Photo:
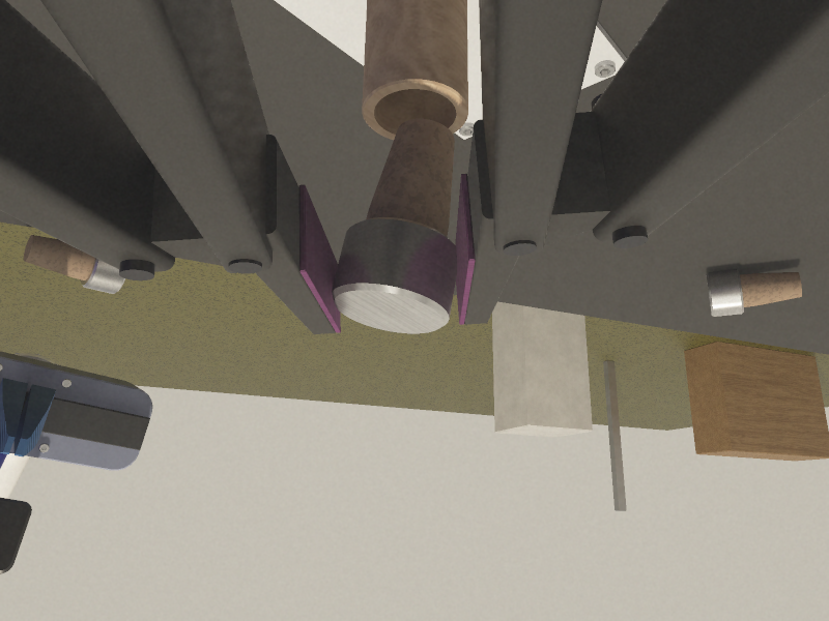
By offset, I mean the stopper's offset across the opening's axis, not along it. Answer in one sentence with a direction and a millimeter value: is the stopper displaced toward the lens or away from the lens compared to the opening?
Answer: It is displaced 5 mm away from the lens.
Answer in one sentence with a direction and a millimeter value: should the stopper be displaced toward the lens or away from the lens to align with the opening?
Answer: It should be displaced 5 mm toward the lens.
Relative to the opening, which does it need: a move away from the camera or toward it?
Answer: toward
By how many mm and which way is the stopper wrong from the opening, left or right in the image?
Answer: 2 mm right
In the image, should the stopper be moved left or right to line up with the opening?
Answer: Left
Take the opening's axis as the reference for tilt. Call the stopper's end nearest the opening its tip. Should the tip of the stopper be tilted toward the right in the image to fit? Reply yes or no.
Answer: no
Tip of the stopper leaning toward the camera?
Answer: No
